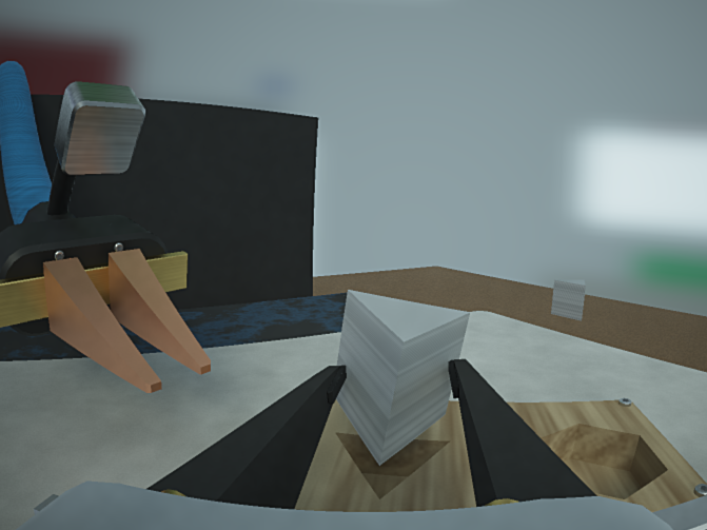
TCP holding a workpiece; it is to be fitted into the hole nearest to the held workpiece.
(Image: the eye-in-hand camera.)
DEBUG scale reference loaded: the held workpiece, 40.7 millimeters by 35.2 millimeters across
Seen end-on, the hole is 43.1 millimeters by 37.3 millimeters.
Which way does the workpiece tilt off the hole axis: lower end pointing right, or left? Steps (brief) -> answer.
Lower end at (386, 422)
30 mm back along its center line: (402, 341)
If it were straight, that would be at (388, 338)
The difference has a component of 13.4 px right
At about 3.26 px/mm, that's 13.4 / 3.26 = 4.1 mm
Its upper end leans asin(4.1 / 30) = 8° that way, so its lower end points left
Answer: Left
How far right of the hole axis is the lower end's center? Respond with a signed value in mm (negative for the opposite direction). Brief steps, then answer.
Lower end at (386, 422), hole at (388, 455)
Gap along the axis ≈ 14.0 mm
Pushed straight in, it lands at (385, 457)
Its miss has a component of 3.1 px left
Scale that way ≈ 2.92 px/mm
Offset = 3.1 / 2.92 = 1.1 mm
Answer: -1.1
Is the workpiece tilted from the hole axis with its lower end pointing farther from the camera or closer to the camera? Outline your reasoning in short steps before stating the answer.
If it were straight, the workpiece would be seen about 61° from end-on
It's seen about 57° from end-on
Its upper end leans 61 - 57 = 4° closer to the camera, so its lower end points farther from the camera
Answer: Farther
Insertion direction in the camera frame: [-0.04, 0.99, 0.10]
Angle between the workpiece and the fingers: 84°
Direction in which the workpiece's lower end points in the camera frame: [-0.18, 0.97, 0.16]
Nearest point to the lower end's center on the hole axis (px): (389, 421)
